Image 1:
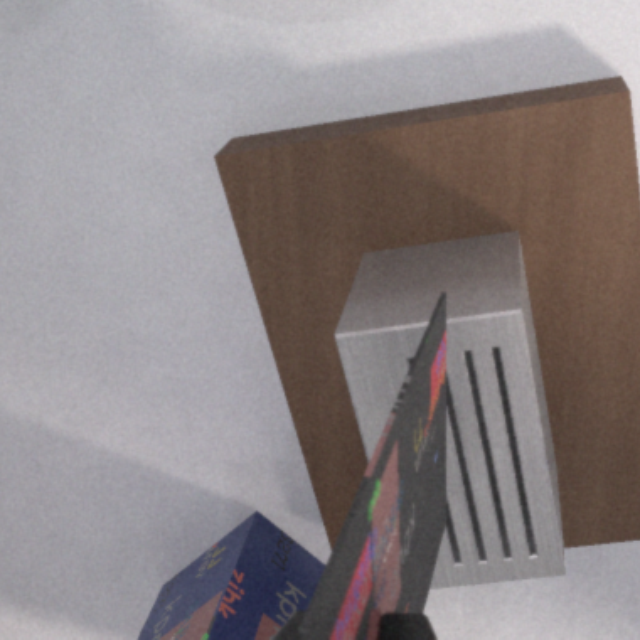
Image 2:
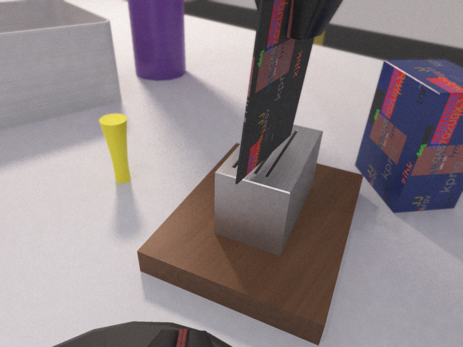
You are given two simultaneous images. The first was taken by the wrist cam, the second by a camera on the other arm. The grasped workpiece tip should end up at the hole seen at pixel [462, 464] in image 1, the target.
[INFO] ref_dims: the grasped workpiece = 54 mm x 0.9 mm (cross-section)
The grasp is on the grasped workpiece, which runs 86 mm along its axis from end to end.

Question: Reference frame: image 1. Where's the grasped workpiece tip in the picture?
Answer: (444, 413)
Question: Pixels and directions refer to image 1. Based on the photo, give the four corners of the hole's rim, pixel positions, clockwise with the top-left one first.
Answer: (436, 359), (443, 358), (485, 558), (479, 559)
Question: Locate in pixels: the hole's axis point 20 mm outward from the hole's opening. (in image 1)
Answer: (457, 529)
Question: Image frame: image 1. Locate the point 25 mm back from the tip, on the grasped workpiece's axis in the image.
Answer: (420, 487)
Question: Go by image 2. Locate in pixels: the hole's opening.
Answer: (273, 148)
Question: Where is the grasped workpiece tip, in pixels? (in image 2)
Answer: (265, 157)
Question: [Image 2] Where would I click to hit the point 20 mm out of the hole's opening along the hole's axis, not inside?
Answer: (277, 114)
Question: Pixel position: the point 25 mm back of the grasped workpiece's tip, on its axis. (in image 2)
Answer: (274, 114)
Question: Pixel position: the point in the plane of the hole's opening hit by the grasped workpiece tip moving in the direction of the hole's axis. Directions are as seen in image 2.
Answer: (265, 162)
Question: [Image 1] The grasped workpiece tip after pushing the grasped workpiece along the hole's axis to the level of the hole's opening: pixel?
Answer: (445, 405)
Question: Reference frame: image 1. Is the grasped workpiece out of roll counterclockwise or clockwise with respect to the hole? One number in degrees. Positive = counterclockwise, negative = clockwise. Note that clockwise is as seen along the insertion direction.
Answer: -10
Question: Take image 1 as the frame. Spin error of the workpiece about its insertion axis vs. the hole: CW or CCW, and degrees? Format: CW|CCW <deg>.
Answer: CW 10
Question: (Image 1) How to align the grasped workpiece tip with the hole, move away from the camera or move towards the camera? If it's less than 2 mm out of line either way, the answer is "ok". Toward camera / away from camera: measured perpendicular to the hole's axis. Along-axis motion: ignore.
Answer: away
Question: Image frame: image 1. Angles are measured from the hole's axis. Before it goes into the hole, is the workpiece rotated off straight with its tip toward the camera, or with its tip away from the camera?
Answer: It's rotated with its tip away from the camera.
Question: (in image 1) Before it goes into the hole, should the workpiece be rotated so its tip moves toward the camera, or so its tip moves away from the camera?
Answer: It should be rotated so its tip moves toward the camera.
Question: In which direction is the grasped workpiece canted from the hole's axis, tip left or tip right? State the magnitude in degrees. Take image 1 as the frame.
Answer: right, 6 deg
